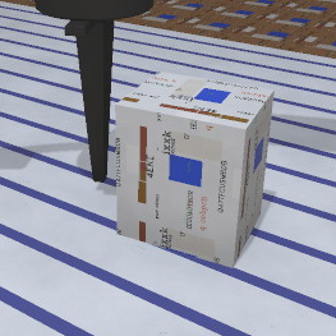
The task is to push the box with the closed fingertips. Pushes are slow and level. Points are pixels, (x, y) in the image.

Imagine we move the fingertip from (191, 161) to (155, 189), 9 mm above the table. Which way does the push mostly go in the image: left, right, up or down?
left

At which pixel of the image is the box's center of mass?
(193, 163)

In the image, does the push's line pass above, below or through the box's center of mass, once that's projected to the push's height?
Above it

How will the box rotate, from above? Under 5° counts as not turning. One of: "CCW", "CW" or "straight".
CCW
